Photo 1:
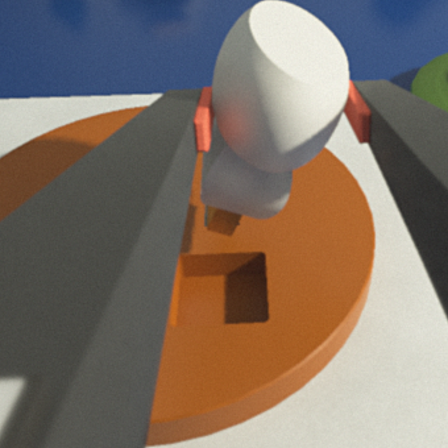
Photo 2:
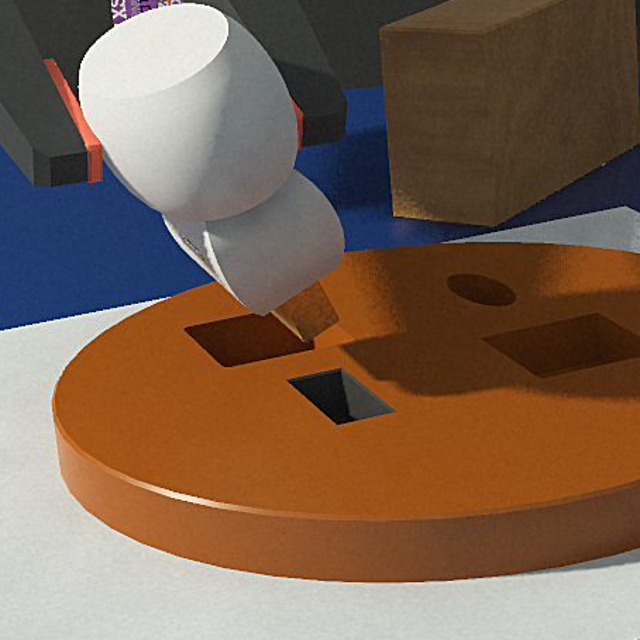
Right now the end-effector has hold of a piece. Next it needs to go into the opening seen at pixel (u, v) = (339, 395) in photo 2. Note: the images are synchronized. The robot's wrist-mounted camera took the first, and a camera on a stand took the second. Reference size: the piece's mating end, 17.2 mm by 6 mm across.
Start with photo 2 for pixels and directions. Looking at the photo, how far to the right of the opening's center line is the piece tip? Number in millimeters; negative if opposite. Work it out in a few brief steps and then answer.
Tip at (301, 314), opening at (339, 395)
Gap along the axis ≈ 8.1 mm
Pushed straight in, it lands at (306, 366)
Its miss has a component of 30.6 px left
Scale that way ≈ 7.01 px/mm
Offset = 30.6 / 7.01 = 4.4 mm
Answer: -4.4
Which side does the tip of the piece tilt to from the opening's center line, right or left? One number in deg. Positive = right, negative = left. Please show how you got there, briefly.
Tip at (301, 314)
30 mm back along its center line: (206, 146)
If it were straight, that would be at (282, 113)
The difference has a component of 77.9 px left
At about 7.17 px/mm, that's 77.9 / 7.17 = 10.9 mm
Its tail end leans asin(10.9 / 30) = 21° that way, so its tip points right
Answer: 21
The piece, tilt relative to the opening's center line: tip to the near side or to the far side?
Far side
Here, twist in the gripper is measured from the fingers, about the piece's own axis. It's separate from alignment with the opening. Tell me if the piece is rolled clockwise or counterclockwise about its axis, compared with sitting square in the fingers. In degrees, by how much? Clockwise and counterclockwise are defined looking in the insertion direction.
1° counterclockwise
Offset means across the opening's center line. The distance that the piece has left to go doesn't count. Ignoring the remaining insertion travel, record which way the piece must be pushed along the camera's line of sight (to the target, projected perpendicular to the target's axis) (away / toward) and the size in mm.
Toward, 12.5 mm
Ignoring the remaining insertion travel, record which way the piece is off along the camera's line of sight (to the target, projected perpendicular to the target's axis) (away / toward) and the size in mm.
Away, 12.5 mm
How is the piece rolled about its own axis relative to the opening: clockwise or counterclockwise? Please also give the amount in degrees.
0°
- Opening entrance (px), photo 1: (222, 199)
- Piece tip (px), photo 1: (219, 210)
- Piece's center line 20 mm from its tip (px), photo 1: (250, 144)
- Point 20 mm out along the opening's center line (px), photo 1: (217, 136)
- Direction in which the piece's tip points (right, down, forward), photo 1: [-0.39, 0.73, 0.56]
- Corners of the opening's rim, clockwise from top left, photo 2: (288, 380), (341, 368), (393, 411), (338, 423)
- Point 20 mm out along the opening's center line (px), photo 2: (327, 259)
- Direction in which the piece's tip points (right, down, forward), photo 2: [0.44, 0.79, 0.41]
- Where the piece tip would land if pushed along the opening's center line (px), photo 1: (221, 234)
